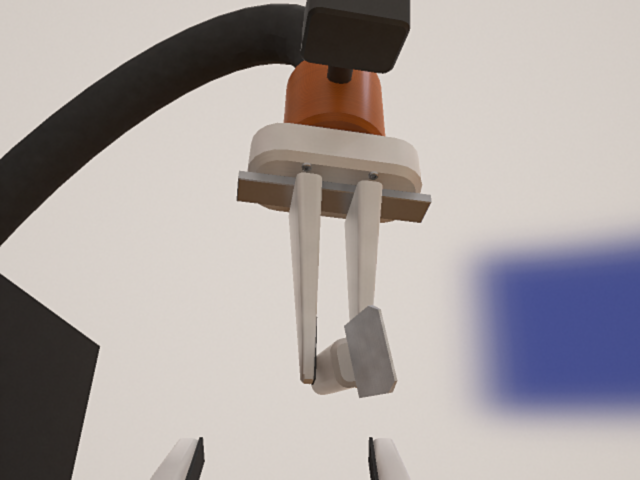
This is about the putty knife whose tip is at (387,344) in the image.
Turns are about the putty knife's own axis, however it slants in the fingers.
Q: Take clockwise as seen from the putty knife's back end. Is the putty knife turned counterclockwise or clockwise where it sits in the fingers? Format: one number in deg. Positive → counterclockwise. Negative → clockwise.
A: -15
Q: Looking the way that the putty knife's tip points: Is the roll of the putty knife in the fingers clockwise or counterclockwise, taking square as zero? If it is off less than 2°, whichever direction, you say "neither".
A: Clockwise
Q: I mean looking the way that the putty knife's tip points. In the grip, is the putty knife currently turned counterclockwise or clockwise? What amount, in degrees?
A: Clockwise, 15°
